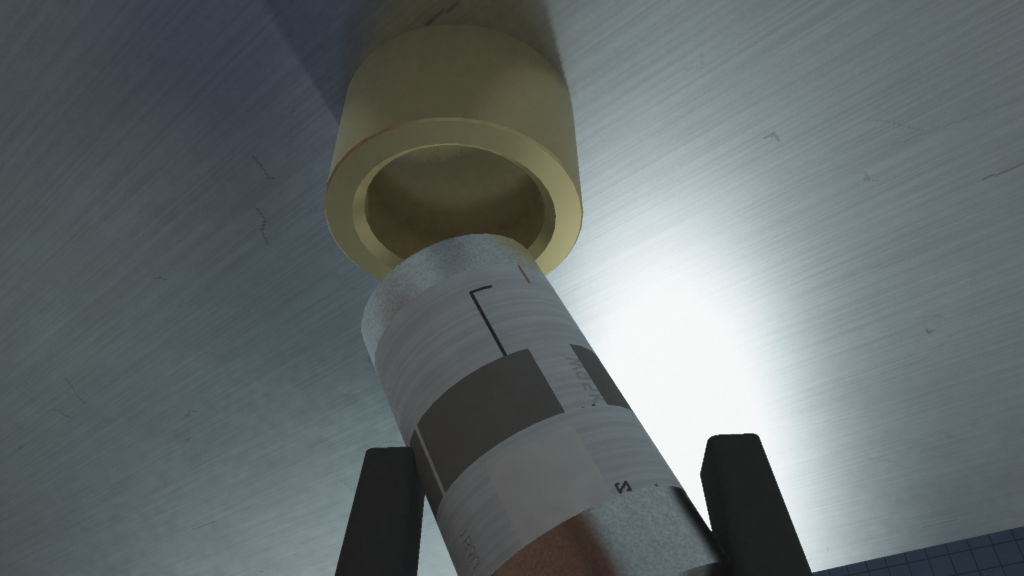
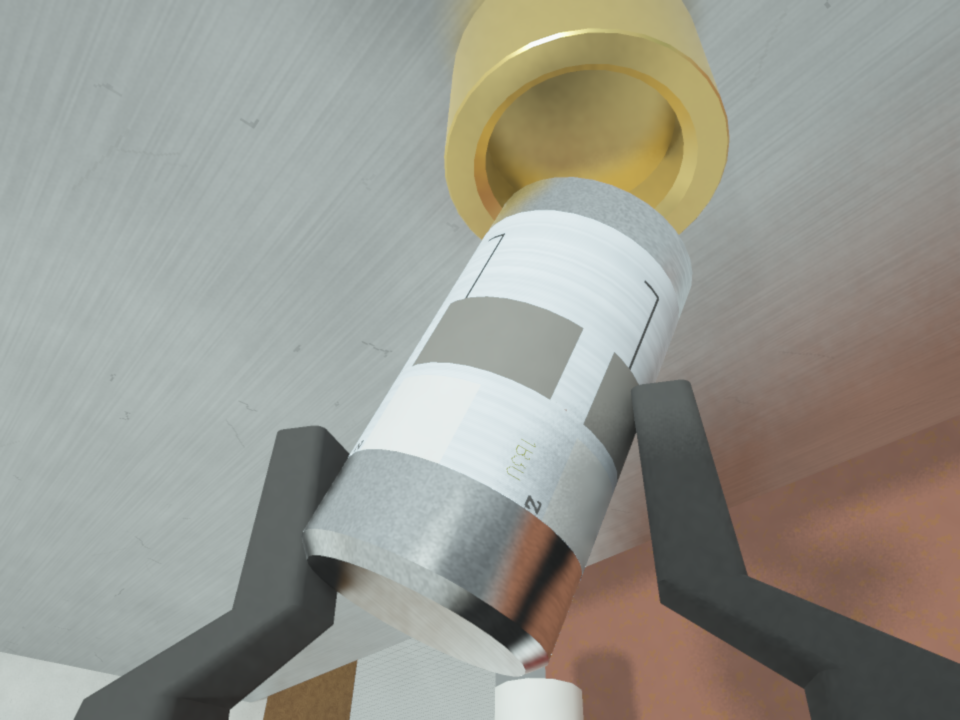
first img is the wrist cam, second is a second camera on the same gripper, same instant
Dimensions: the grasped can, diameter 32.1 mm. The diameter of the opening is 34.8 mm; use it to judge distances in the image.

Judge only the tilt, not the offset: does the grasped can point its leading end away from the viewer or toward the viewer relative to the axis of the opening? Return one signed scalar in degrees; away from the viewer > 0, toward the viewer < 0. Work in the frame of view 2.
-1.3

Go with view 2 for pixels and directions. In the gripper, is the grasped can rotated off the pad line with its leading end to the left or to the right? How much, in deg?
24.0° right

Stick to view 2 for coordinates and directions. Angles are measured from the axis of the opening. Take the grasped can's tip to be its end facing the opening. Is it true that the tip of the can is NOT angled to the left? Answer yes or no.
yes

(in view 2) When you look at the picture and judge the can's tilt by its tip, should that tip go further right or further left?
The tip should go further left.

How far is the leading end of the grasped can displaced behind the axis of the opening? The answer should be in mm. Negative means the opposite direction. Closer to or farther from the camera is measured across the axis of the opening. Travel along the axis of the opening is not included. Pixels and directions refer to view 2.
1.7

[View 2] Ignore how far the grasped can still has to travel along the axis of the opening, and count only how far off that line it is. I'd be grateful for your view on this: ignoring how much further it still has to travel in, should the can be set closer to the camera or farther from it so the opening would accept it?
closer

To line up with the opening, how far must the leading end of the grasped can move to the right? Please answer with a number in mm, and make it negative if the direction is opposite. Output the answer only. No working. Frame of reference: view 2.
-0.2
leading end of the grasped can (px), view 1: (448, 297)
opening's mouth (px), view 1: (454, 222)
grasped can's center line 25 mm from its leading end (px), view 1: (507, 411)
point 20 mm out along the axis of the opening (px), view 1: (450, 305)
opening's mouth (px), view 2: (583, 170)
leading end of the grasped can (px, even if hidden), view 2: (594, 251)
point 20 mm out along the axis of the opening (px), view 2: (592, 245)
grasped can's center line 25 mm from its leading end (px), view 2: (534, 371)
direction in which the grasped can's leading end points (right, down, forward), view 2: [0.42, -0.76, 0.49]
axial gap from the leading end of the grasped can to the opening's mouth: 19.5 mm
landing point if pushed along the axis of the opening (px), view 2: (585, 177)
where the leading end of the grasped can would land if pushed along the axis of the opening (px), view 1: (453, 216)

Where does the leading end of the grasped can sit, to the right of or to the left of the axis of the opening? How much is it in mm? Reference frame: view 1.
0.4 mm left

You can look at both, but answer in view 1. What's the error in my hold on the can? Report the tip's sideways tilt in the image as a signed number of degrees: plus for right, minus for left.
-23.6°

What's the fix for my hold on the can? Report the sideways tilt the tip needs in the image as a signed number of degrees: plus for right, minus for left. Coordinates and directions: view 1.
23.6°
